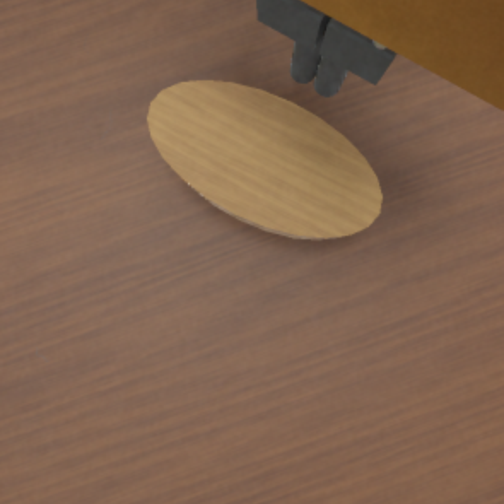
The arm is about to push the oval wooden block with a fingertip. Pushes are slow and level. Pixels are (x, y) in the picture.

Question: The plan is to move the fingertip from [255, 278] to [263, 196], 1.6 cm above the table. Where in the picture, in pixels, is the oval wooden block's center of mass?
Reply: [263, 164]

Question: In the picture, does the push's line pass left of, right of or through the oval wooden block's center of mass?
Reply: Through it

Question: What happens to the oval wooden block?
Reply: It slides along with almost no turn.
